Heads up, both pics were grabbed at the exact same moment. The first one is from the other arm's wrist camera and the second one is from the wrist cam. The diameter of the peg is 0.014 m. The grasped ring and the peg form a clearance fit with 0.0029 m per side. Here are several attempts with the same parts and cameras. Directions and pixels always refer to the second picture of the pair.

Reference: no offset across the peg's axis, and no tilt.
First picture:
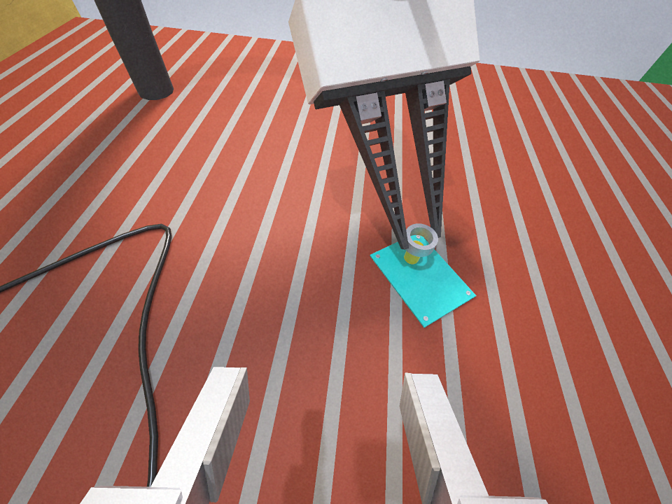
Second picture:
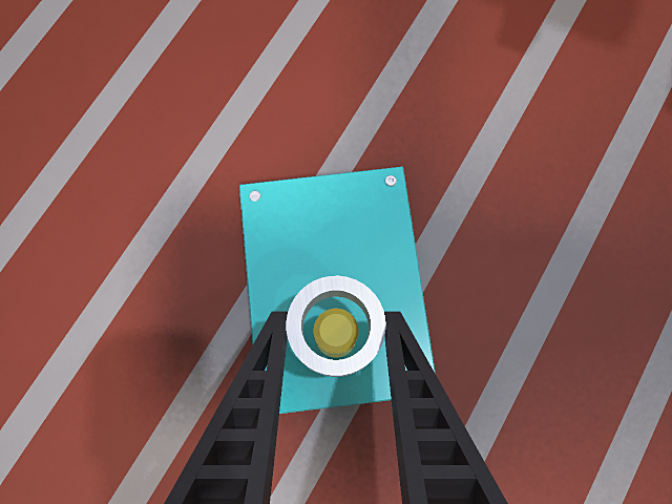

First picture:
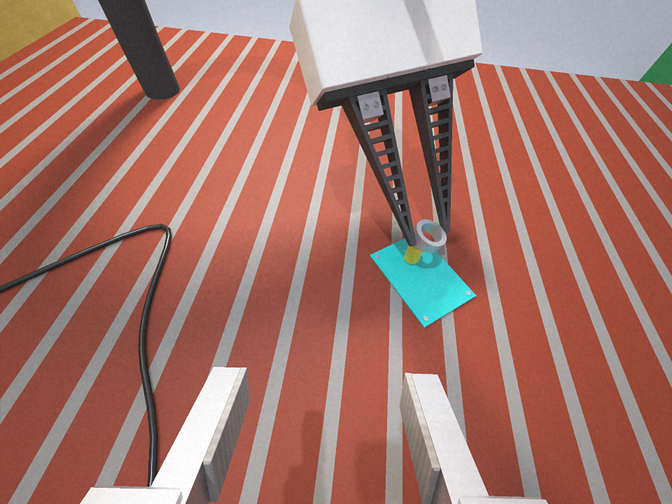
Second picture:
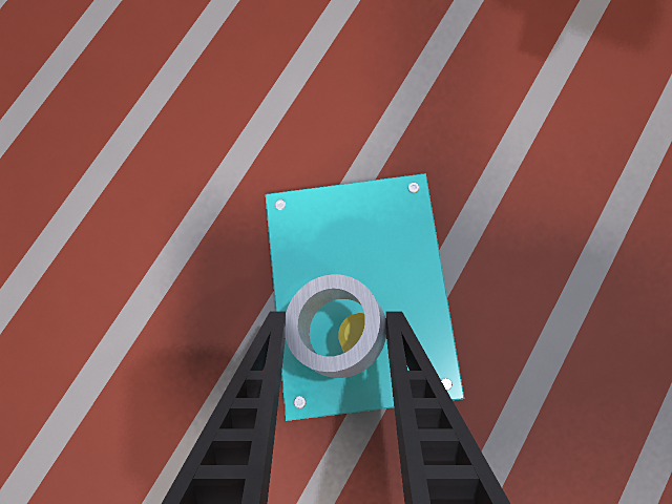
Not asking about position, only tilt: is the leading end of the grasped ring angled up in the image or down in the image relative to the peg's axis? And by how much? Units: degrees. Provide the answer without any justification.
5.7 degrees down
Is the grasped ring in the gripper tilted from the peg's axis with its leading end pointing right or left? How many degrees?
12.0 degrees right
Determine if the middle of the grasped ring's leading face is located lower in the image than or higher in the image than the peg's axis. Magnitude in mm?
0 mm
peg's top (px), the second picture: x=360, y=334

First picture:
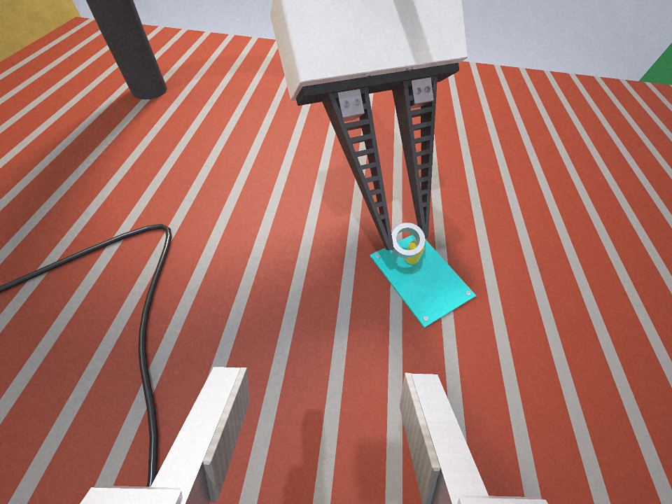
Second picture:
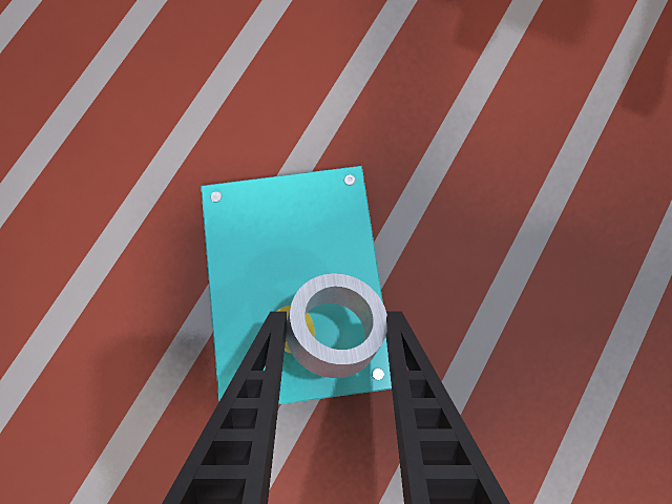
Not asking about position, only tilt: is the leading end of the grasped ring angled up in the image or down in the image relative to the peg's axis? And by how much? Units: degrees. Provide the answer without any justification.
17.6 degrees down
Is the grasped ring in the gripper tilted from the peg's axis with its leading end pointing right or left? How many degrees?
10.6 degrees left
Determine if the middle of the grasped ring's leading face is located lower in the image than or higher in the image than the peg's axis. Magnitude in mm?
3 mm lower
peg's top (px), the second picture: x=290, y=326
